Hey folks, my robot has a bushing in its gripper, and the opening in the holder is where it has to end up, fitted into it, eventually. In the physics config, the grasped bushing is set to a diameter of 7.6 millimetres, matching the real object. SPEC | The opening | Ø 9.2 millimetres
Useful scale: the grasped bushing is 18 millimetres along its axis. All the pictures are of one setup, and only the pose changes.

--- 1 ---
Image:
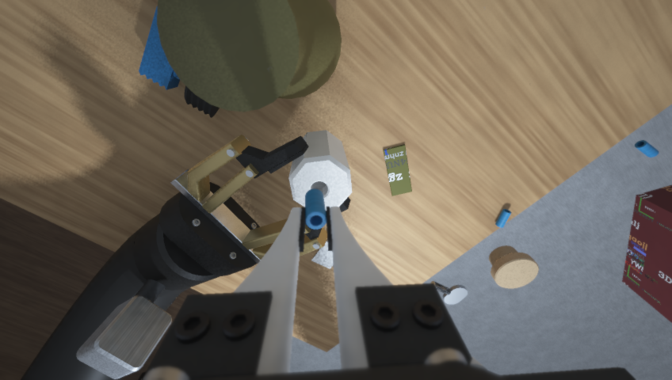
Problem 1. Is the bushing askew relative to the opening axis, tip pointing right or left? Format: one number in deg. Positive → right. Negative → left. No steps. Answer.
-3
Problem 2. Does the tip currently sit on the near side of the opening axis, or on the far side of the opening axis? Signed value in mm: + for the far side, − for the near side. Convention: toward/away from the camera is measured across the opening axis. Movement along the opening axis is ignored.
-10.4
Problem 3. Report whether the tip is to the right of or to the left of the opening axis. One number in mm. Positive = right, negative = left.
-2.3
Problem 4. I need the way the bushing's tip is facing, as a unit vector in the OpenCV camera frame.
[-0.11, -0.45, 0.89]

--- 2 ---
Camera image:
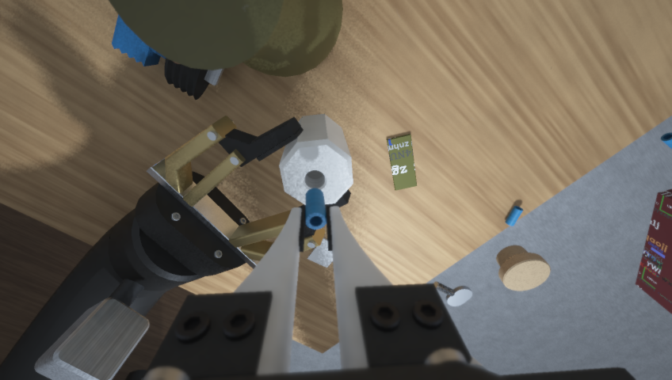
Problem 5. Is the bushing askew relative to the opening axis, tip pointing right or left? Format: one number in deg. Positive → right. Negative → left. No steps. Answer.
-2
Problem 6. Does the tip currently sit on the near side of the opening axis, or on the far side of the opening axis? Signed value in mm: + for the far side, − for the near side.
+2.0
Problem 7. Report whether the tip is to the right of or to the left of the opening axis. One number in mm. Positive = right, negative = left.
0.0
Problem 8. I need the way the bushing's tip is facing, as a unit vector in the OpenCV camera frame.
[-0.10, -0.48, 0.87]

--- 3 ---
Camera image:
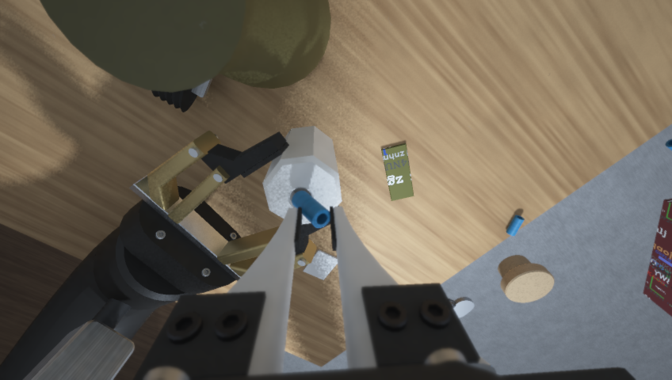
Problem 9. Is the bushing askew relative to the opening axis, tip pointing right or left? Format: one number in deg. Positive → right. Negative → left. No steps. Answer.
-29
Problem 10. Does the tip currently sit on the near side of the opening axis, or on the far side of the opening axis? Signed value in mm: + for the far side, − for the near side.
-1.6
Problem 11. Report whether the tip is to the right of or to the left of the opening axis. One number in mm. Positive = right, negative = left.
-0.2
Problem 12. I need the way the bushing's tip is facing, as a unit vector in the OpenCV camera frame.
[-0.54, -0.37, 0.76]
